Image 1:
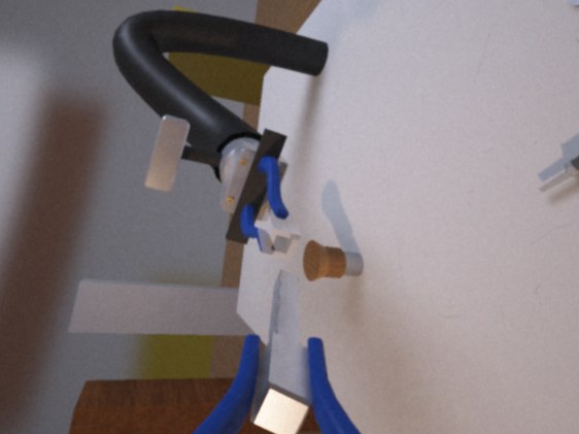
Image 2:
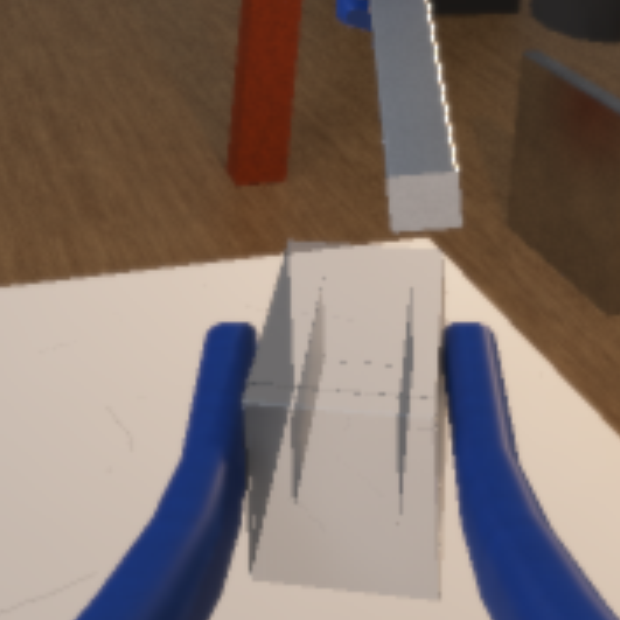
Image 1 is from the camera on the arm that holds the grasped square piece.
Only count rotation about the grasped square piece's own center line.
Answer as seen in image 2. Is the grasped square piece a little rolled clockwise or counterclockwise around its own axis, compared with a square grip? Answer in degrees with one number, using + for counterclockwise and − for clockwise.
24

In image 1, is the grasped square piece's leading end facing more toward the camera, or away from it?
Away
